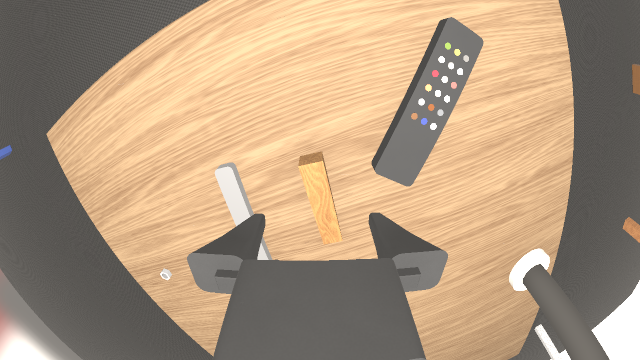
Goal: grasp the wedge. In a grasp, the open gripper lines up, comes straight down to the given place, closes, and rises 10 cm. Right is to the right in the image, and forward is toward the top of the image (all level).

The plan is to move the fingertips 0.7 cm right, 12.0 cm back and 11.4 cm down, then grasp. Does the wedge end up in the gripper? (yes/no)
no
